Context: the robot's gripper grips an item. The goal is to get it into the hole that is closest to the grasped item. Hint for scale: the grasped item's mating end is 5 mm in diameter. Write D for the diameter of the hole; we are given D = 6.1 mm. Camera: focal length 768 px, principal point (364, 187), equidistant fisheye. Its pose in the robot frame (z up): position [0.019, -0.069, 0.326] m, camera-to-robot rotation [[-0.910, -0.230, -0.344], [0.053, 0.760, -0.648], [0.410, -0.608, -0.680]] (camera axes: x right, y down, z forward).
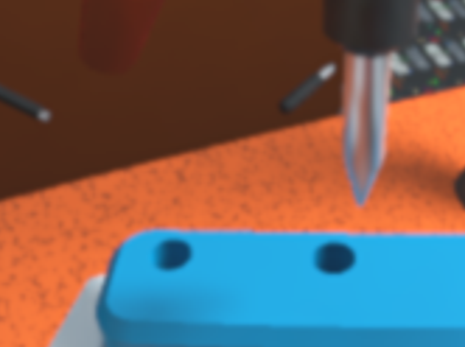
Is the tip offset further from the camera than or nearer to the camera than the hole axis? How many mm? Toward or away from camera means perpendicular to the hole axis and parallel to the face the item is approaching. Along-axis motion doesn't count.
nearer, 3.2 mm

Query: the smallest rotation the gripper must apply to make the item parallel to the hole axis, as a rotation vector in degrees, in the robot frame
[-4, 2, 2]

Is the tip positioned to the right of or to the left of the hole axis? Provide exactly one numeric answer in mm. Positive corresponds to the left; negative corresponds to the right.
-3.5

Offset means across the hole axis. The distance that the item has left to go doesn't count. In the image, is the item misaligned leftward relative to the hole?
No

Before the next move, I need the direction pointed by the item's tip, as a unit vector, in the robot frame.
[-0.35, 0.21, -0.91]

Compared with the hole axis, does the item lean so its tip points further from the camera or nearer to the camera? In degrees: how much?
nearer, 4.8°

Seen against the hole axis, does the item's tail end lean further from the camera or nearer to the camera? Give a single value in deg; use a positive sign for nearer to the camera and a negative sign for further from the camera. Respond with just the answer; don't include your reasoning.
-4.8

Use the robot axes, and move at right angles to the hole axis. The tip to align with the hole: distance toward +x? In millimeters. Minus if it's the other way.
3.0

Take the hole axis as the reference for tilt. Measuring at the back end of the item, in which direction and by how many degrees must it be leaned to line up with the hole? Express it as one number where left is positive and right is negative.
+2.0°

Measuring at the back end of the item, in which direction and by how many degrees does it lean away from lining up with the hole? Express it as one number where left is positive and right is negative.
-2.0°
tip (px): (360, 204)
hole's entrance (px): (333, 257)
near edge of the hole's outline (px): (333, 274)
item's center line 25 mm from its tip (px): (370, 18)
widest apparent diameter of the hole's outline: 44 px
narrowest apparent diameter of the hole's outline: 32 px
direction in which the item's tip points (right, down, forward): [-0.04, 0.79, 0.61]
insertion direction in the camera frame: [-0.01, 0.74, 0.67]
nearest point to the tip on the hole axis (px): (332, 187)
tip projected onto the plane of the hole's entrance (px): (359, 274)
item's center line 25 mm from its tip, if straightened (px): (362, 27)
